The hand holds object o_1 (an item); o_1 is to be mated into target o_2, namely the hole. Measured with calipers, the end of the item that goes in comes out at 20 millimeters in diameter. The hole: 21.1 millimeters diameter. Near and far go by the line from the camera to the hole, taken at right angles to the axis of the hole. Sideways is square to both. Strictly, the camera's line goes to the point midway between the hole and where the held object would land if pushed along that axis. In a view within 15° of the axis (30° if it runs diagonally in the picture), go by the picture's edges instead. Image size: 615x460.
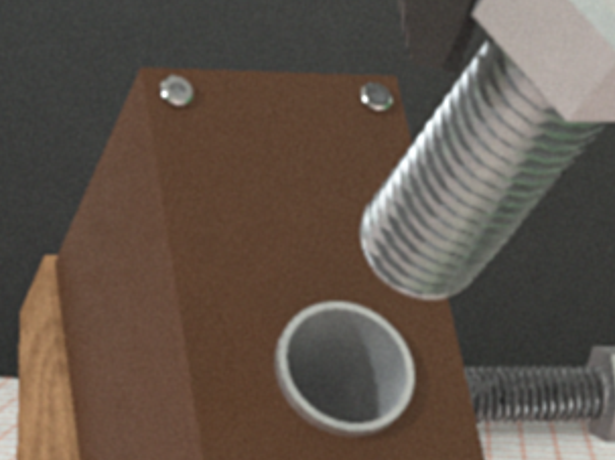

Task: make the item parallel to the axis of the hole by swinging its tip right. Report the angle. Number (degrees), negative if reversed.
+1.3
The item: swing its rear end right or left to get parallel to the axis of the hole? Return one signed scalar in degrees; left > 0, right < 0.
+1.3
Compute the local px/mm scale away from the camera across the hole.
5.1
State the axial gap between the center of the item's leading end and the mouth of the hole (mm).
33.4
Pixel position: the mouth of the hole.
(347, 365)
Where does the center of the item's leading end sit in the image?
(418, 245)
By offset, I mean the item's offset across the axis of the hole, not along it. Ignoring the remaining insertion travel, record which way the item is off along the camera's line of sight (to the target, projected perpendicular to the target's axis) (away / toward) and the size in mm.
Away, 3.6 mm
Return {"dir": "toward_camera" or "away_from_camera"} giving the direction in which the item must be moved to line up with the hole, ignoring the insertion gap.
{"dir": "toward_camera"}
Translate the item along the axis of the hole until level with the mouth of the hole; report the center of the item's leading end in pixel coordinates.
(346, 342)
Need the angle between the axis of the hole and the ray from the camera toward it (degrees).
33.0
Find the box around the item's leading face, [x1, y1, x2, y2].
[362, 193, 472, 297]
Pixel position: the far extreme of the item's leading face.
(445, 207)
